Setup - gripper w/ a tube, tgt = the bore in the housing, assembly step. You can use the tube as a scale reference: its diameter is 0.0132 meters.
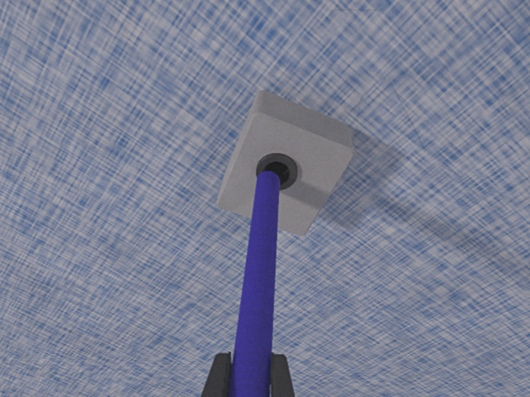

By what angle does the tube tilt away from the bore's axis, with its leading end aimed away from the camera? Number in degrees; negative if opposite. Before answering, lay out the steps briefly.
Leading end at (268, 180)
50 mm back along its center line: (262, 240)
If it were straight, that would be at (261, 240)
The difference has a component of 0.4 px away from the camera
At about 1.61 px/mm, that's 0.4 / 1.61 = 0.2 mm
Its rear end leans asin(0.2 / 50) = 0° that way
So: 0

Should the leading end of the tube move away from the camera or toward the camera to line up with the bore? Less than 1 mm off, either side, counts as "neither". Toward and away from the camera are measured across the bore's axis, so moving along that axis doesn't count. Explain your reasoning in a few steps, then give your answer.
Leading end at (268, 180), bore at (276, 173)
Gap along the axis ≈ 2.1 mm
Pushed straight in, it lands at (268, 178)
Its miss has a component of 6.0 px away from the camera
Scale that way ≈ 1.49 px/mm
Offset = 6.0 / 1.49 = 4.0 mm
So: toward

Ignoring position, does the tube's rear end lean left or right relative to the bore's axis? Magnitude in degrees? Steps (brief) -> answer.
Leading end at (268, 180)
50 mm back along its center line: (262, 240)
If it were straight, that would be at (261, 240)
The difference has a component of 1.2 px right
At about 2.17 px/mm, that's 1.2 / 2.17 = 0.6 mm
Its rear end leans asin(0.6 / 50) = 1° that way, so its leading end points left
So: right, 1°

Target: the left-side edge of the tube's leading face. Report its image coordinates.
(256, 179)

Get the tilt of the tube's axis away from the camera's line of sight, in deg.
34°

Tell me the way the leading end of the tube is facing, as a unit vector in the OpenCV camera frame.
[0.06, -0.59, 0.81]
